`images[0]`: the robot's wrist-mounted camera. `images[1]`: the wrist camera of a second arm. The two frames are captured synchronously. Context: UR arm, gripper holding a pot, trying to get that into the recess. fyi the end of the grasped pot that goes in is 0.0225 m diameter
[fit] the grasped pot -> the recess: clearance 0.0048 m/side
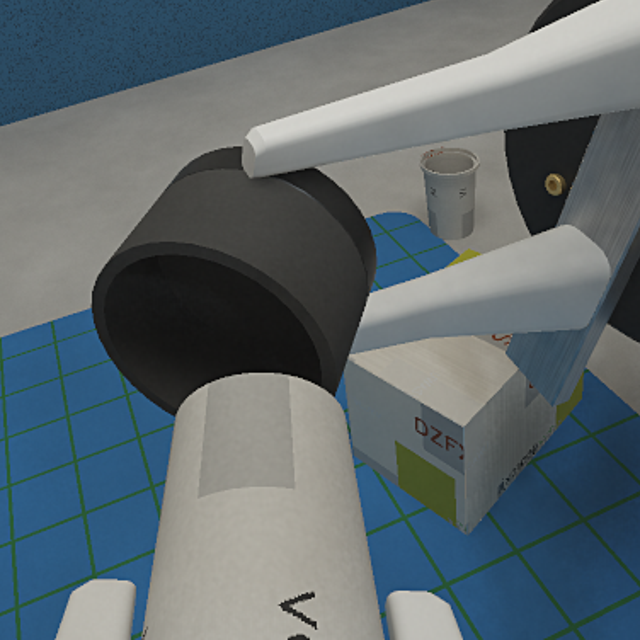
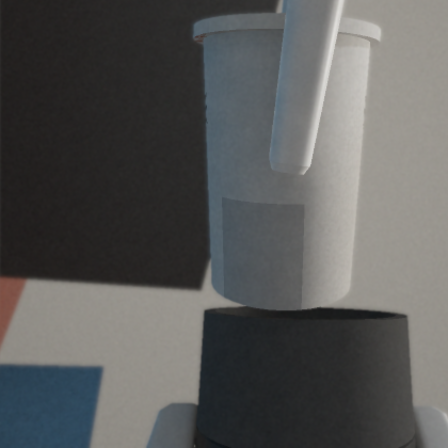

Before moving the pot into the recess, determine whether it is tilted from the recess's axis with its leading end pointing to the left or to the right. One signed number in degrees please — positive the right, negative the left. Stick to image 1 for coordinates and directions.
-20

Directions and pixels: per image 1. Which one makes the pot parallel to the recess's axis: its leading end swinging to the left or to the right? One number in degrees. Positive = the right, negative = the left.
20

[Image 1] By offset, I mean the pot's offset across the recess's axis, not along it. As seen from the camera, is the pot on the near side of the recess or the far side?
far

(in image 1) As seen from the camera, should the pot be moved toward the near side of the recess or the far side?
near
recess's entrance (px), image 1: (208, 348)
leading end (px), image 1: (260, 428)
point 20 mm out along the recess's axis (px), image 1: (139, 474)
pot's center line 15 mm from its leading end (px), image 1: (261, 544)
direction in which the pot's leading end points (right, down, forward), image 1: [0.00, -0.56, 0.83]
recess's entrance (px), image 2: (304, 311)
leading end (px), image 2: (280, 280)
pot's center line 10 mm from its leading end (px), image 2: (282, 219)
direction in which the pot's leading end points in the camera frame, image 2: [-0.02, 1.00, 0.05]
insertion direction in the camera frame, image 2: [-0.02, 0.95, -0.30]
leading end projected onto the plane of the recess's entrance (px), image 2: (280, 315)
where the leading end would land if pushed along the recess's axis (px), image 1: (273, 396)
